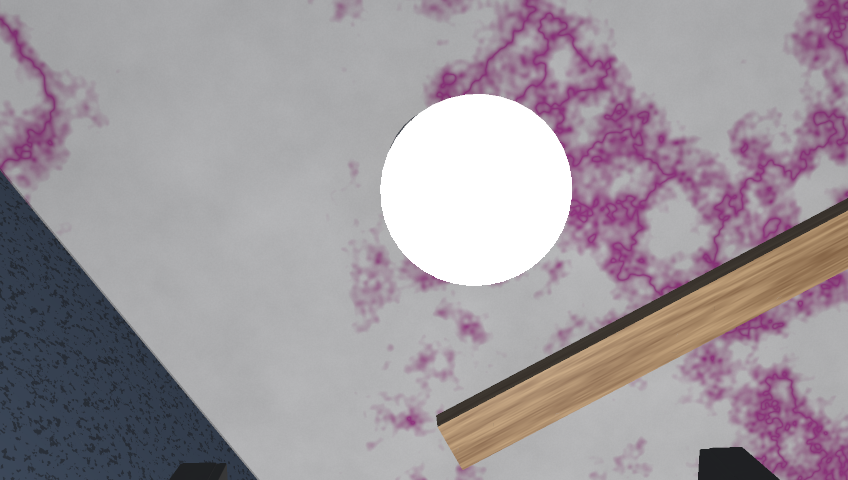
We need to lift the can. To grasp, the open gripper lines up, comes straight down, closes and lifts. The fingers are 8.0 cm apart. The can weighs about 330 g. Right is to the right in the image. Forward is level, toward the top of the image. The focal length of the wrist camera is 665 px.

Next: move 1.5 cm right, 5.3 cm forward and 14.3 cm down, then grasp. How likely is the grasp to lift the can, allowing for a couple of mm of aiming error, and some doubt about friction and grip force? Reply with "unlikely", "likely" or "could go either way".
could go either way

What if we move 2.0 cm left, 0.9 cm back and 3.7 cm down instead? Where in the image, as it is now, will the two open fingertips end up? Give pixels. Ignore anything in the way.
(184, 439) and (538, 429)

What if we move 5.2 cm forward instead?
(212, 174) and (719, 167)

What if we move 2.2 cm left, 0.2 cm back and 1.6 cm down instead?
(136, 454) and (552, 442)

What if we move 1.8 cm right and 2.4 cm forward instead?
(330, 348) and (810, 337)

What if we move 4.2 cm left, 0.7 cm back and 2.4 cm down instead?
(50, 460) and (443, 448)
